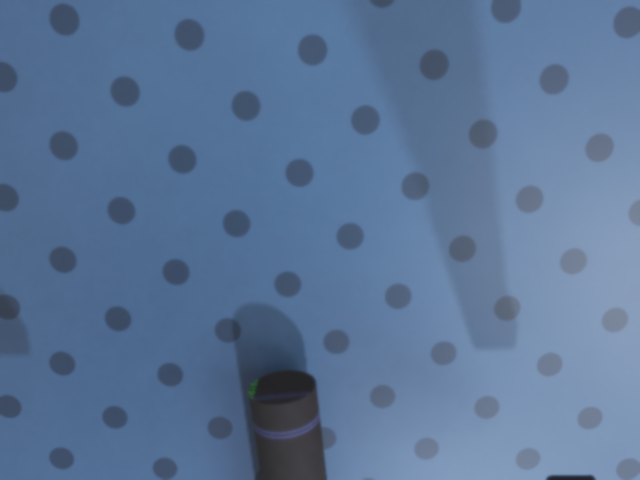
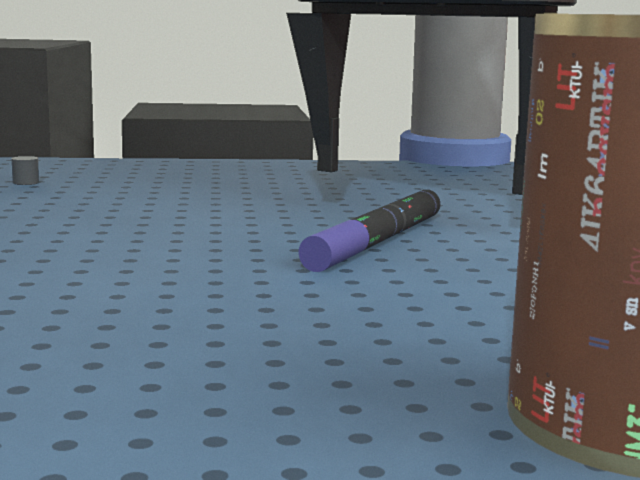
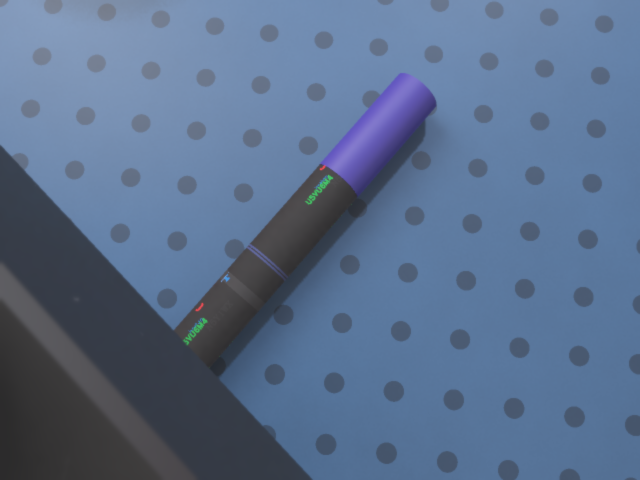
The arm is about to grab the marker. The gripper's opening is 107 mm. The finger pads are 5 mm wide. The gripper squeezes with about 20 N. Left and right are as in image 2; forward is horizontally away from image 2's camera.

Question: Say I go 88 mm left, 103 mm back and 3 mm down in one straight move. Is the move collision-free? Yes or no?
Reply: Yes
